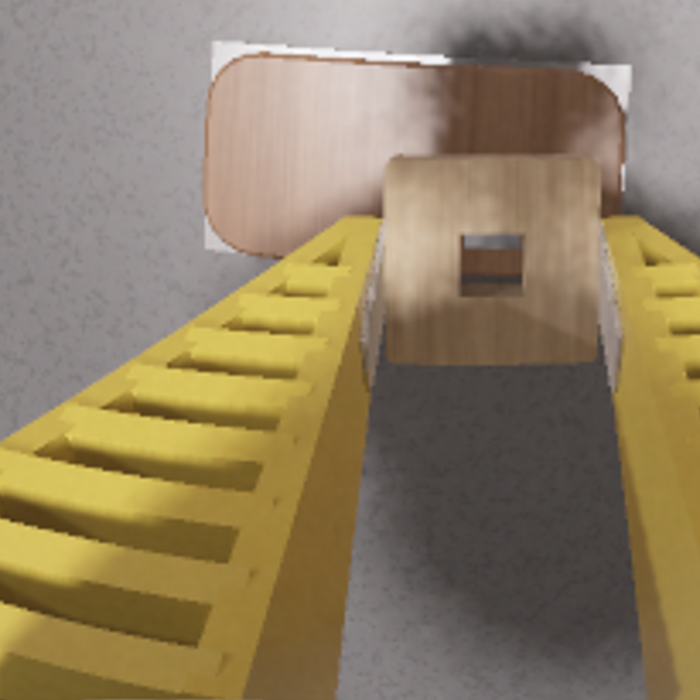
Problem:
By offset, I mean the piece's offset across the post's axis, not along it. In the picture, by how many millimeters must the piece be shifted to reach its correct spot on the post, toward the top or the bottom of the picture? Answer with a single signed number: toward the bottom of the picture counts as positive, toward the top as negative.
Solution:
-4 mm
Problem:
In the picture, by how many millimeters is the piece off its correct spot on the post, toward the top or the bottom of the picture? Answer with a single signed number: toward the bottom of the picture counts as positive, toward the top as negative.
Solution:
+4 mm
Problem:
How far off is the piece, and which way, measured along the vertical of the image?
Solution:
4 mm toward the bottom
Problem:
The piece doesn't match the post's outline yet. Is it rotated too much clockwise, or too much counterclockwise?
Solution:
It's rotated too much counterclockwise.
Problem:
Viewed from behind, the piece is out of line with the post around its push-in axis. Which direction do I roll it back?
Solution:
Clockwise
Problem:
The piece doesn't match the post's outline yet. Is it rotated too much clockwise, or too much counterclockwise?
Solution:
It's rotated too much counterclockwise.
